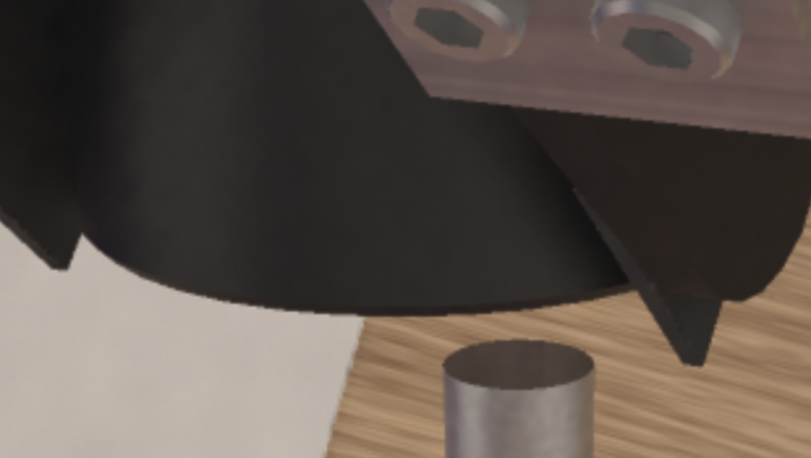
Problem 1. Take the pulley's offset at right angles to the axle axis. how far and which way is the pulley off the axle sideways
5 mm left
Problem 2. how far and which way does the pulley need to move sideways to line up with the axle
5 mm right
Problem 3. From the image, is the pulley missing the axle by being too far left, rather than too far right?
Yes
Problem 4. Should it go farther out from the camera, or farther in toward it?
Farther out from the camera, 1 mm.
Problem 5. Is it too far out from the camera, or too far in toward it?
Too far in toward the camera, 1 mm.
